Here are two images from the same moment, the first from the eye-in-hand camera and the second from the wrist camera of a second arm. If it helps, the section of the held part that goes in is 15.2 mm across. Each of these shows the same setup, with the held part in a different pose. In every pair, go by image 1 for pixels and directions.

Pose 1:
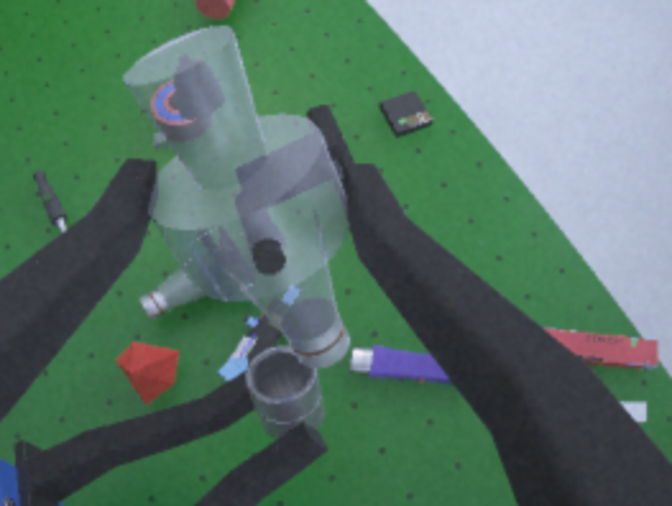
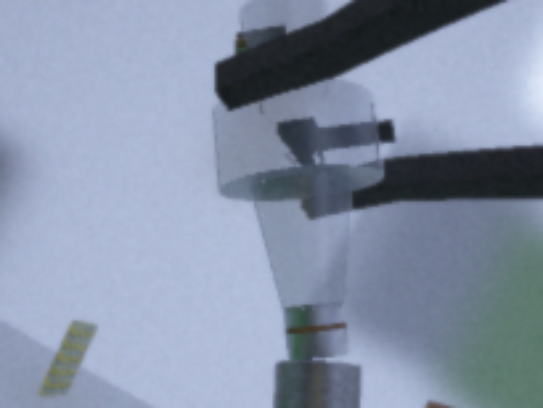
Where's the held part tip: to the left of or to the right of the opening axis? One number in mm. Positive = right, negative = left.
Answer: 13

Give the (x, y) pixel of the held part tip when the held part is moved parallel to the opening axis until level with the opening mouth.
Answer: [324, 353]

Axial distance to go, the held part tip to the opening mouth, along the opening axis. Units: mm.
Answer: 3 mm

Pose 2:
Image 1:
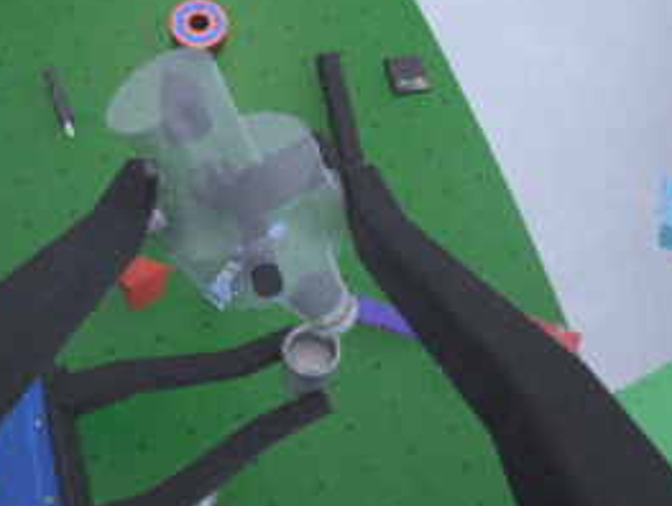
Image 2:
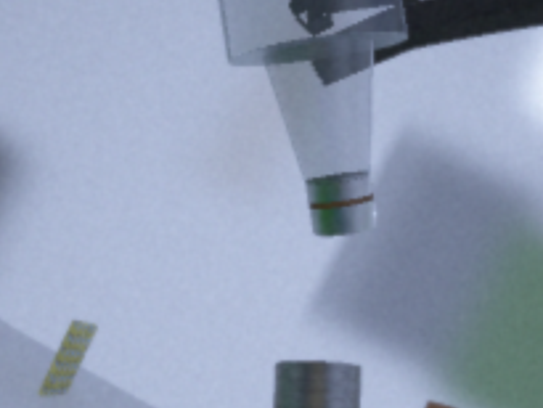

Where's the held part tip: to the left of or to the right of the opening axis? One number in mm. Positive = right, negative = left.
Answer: 4

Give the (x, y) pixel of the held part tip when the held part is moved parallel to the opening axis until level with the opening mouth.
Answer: [321, 359]

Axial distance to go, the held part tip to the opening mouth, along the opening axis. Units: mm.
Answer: 32 mm

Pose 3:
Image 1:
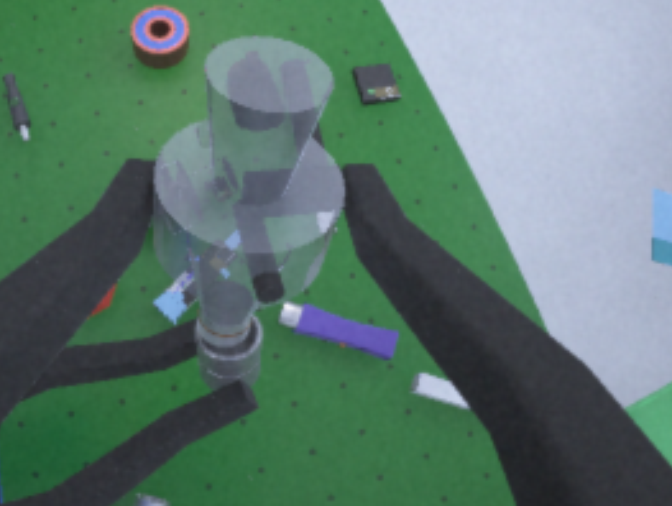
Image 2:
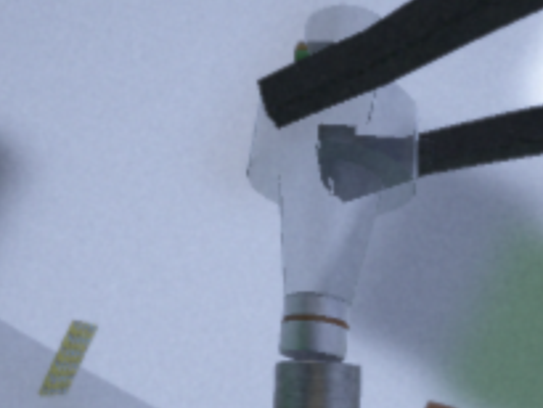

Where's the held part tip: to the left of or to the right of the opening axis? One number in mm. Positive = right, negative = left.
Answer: -2

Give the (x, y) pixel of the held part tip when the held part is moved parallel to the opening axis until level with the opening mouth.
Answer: [223, 327]

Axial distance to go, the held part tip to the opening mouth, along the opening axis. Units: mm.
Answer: 1 mm

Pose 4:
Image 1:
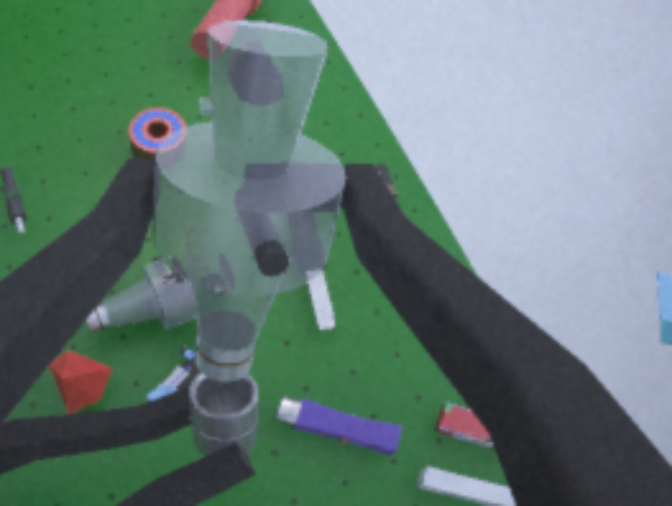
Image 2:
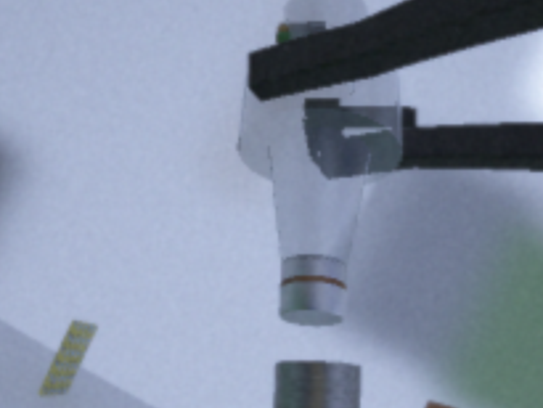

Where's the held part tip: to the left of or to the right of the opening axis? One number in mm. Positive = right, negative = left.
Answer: 0

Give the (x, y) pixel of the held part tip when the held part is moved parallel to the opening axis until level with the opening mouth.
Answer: [223, 385]

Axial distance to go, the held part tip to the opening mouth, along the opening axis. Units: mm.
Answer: 10 mm

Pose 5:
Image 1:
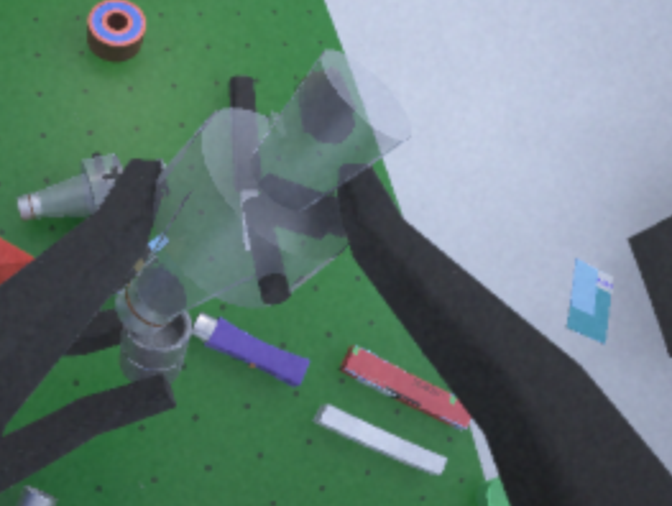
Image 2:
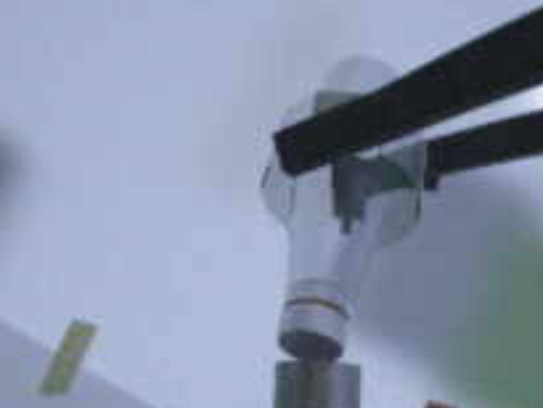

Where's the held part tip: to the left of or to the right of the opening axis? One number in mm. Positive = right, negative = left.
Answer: -6

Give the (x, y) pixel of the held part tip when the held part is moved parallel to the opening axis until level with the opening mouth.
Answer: [138, 317]

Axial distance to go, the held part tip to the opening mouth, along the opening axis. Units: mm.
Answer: 3 mm

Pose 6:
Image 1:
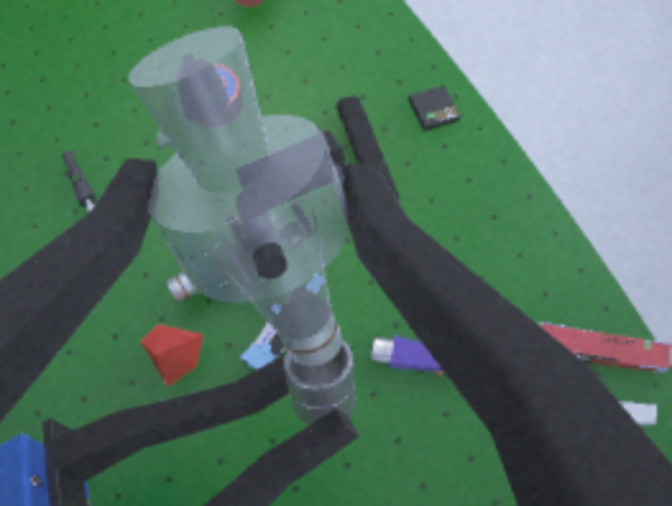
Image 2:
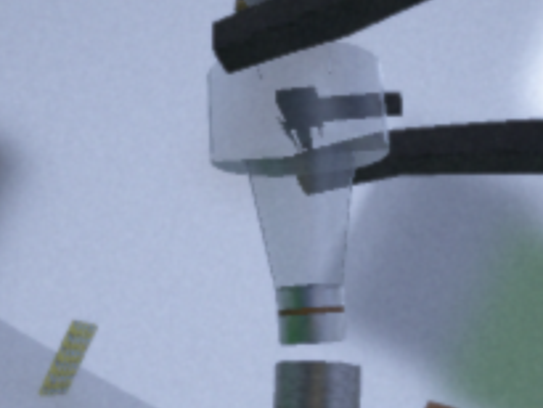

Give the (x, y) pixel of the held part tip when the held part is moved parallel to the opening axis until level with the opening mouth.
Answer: [317, 355]

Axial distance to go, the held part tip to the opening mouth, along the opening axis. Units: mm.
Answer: 5 mm
